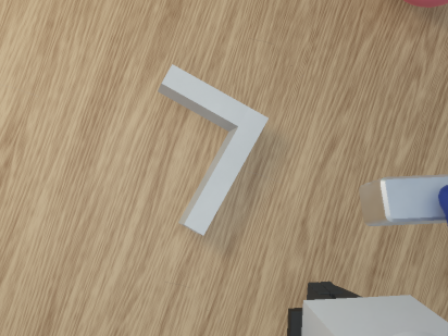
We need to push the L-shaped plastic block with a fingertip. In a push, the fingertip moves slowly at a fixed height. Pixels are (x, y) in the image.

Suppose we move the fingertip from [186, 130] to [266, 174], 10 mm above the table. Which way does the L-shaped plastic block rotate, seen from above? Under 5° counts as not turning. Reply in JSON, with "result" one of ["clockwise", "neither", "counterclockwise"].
{"result": "neither"}
